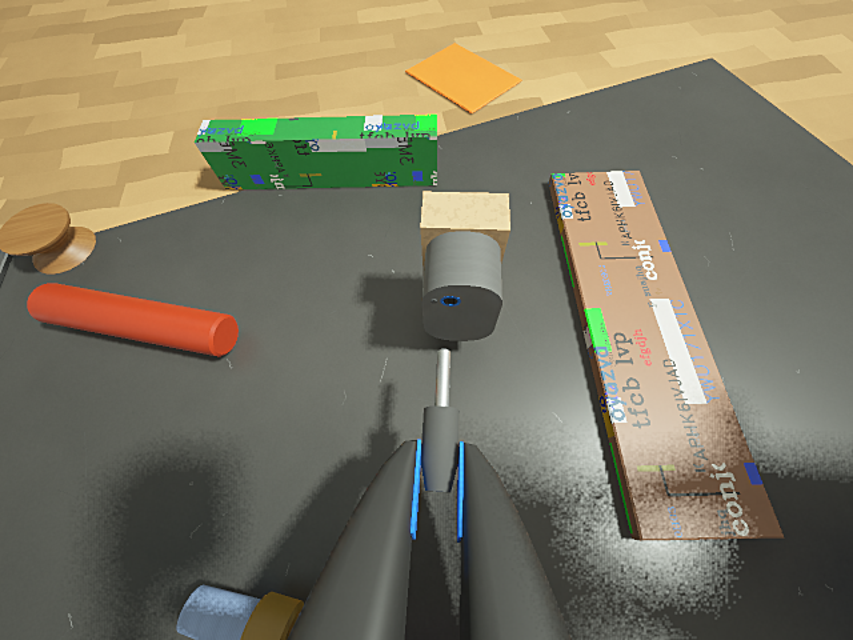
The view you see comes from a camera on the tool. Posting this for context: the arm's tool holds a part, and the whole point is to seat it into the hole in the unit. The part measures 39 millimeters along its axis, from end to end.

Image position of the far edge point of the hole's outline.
(450, 304)

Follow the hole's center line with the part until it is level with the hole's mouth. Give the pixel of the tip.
(445, 308)

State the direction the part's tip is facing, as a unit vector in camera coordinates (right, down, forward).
[0.06, -0.90, 0.44]

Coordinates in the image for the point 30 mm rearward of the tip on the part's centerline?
(439, 455)

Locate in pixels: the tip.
(444, 350)

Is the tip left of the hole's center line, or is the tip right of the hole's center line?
left

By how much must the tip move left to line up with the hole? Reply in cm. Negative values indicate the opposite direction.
-0.1

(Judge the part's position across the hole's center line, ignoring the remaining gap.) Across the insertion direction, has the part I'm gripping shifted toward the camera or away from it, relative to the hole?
It has shifted away from the camera.

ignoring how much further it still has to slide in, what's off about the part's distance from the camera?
it's too far

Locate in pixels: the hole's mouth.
(450, 301)

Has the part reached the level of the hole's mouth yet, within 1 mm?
no

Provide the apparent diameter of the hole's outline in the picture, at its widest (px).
15 px

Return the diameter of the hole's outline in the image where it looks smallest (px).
7 px

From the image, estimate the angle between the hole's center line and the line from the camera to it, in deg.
61 deg

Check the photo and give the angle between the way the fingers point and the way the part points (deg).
13 deg

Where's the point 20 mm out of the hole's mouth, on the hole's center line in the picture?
(448, 362)

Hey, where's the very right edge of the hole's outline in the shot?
(458, 301)
